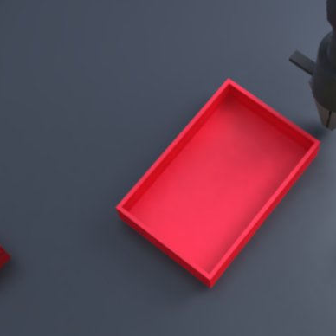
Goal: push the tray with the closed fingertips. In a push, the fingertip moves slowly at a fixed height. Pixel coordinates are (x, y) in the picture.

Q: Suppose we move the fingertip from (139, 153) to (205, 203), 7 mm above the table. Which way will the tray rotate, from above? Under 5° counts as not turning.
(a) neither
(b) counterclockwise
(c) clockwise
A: b
